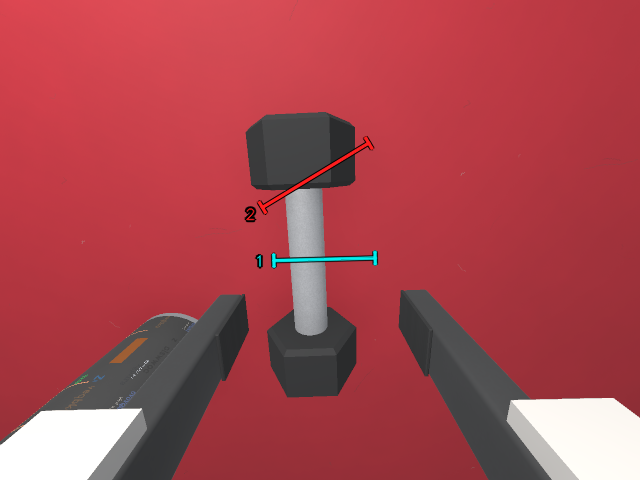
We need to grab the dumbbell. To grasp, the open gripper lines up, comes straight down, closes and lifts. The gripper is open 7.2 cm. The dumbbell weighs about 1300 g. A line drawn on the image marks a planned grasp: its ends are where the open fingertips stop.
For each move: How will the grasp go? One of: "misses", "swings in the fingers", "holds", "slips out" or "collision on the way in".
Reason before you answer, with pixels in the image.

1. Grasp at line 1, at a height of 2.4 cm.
Open fingertips: (273, 260) and (375, 258)
Way in: clear.
The fingers overlap it by 1.7 cm from their tips.
Width at the pads: 2.3 cm
Once gripped, the pads press on it head-on.
Weight: about 1300 g
Center of mass: (307, 261), 0.0 cm horizontally from the middle of where it's gripped
The pads can hold that.
Answer: holds
